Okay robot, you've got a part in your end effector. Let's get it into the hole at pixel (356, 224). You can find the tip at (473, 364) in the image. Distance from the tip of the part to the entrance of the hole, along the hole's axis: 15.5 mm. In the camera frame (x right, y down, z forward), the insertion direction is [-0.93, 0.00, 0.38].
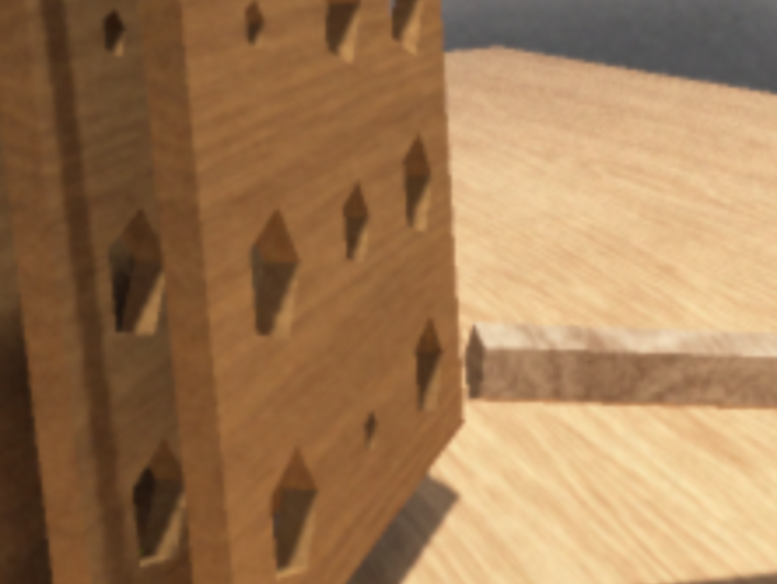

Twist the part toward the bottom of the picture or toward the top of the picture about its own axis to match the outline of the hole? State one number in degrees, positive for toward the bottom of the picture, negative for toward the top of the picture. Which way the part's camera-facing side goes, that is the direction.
5

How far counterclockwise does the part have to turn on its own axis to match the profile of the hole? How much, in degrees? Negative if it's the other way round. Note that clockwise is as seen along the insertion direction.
5

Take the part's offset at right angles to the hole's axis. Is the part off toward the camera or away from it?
away

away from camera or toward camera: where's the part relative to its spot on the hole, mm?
away from camera, 5.7 mm

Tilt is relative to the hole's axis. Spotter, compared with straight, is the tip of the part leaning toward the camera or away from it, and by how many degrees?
Toward the camera, 29°

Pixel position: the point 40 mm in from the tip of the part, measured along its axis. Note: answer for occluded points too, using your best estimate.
(749, 373)

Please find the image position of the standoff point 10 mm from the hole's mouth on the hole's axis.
(425, 224)

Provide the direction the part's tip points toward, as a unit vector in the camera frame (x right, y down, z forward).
[-0.99, -0.04, -0.11]

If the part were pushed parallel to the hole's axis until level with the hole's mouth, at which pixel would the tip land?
(367, 360)
